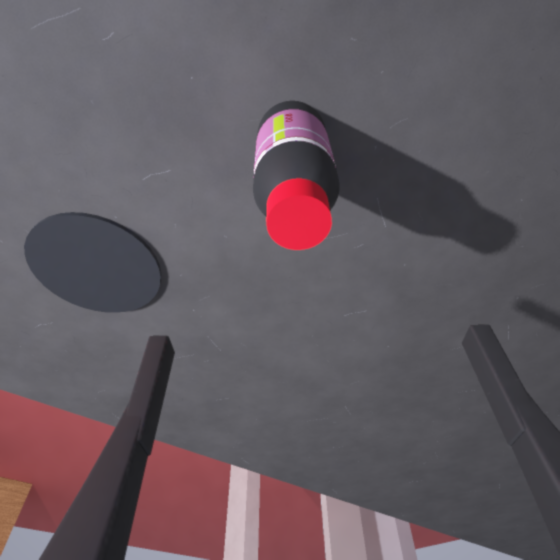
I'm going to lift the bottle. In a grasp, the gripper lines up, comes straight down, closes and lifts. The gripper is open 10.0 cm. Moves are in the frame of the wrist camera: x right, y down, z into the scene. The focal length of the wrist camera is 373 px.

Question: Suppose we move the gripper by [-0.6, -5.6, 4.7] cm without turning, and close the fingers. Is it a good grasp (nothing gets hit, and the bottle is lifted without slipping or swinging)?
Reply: Yes

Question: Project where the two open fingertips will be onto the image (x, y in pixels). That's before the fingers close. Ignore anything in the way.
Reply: [187, 207] and [401, 199]
